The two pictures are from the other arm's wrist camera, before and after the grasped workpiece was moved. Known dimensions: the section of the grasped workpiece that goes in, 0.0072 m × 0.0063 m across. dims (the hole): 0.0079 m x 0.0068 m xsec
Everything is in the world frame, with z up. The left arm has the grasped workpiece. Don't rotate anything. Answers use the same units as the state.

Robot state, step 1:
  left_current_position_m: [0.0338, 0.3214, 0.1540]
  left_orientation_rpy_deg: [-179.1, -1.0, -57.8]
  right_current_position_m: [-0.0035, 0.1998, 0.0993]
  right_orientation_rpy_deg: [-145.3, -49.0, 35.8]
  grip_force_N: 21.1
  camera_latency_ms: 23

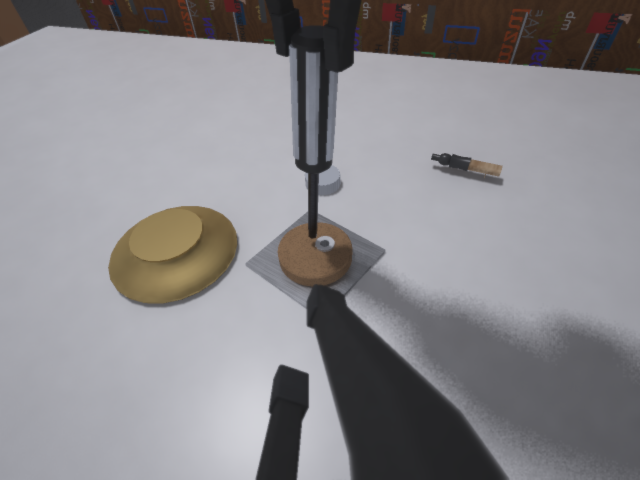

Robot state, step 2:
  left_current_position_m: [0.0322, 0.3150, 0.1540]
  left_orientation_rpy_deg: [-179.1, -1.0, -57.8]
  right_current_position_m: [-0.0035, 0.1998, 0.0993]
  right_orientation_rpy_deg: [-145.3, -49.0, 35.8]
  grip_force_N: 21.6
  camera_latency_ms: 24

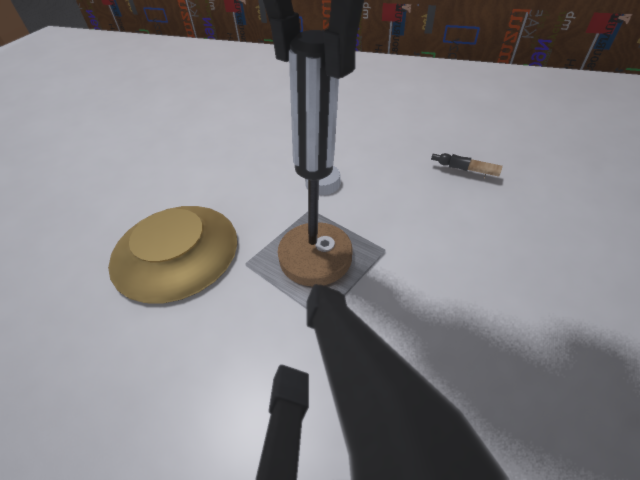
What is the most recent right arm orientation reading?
[-145.3, -49.0, 35.8]

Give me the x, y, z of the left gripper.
[0.0322, 0.3150, 0.1540]
